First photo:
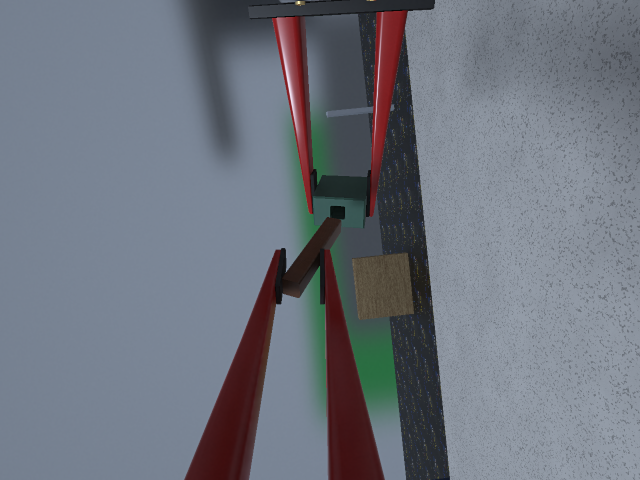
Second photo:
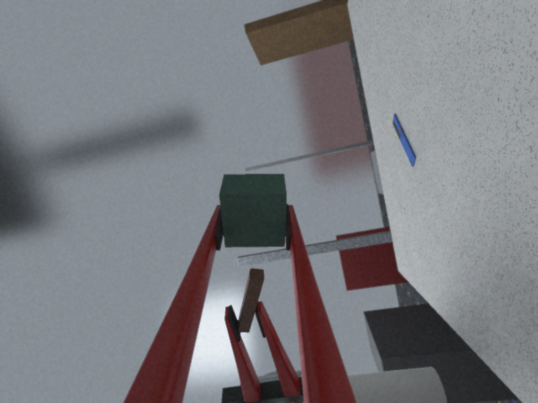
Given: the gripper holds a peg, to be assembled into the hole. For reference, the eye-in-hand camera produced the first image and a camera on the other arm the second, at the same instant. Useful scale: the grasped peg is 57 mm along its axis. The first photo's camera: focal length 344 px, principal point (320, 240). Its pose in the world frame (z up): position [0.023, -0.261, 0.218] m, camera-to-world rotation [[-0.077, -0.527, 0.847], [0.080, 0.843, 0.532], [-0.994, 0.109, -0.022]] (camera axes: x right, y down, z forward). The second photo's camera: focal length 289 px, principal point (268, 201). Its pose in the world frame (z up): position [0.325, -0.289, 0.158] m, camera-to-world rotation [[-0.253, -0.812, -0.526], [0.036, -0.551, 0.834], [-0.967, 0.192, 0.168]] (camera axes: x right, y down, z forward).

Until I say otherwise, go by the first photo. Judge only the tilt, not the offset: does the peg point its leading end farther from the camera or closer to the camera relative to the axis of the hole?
closer
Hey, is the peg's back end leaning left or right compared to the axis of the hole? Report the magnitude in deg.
left, 11 deg
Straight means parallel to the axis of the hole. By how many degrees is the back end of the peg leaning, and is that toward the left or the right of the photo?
11°, toward the left.
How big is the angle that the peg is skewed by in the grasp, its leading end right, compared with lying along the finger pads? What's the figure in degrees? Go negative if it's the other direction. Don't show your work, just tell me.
21
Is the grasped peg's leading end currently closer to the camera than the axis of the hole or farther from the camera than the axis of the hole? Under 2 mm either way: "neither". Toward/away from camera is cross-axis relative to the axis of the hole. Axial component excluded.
closer
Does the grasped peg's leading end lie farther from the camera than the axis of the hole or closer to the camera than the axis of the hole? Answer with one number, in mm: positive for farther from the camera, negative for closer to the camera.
-6.2
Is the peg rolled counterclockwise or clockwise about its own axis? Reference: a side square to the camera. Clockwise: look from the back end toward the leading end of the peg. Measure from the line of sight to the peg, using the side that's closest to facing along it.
counterclockwise
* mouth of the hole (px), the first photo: (337, 212)
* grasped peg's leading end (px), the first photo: (333, 225)
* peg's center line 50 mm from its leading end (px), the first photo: (297, 278)
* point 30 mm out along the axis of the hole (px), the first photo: (330, 237)
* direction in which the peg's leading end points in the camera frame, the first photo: [0.37, -0.52, 0.77]
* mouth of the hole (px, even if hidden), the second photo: (254, 236)
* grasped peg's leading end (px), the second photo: (257, 274)
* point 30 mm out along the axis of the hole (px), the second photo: (255, 271)
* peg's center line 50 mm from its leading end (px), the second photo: (245, 320)
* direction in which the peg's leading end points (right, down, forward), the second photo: [0.20, -0.81, -0.55]
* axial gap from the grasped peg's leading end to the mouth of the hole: 26.0 mm
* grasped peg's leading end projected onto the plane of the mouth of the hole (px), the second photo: (256, 243)
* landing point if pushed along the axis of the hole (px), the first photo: (339, 204)
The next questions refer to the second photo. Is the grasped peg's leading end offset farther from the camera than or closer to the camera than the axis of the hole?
closer
